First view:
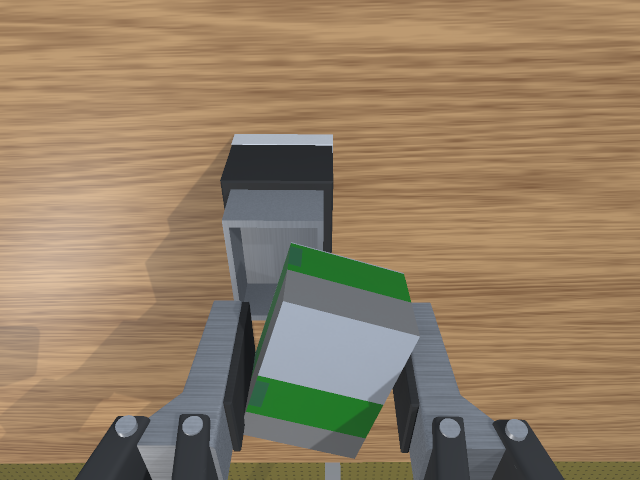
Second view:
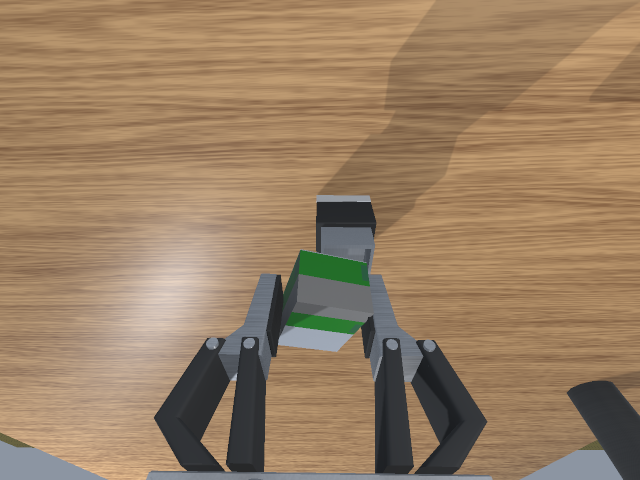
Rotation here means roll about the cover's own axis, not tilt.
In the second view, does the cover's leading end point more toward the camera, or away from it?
away
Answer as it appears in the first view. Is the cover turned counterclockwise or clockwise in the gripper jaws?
clockwise
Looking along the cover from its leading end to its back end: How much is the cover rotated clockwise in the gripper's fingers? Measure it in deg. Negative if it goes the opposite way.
-17
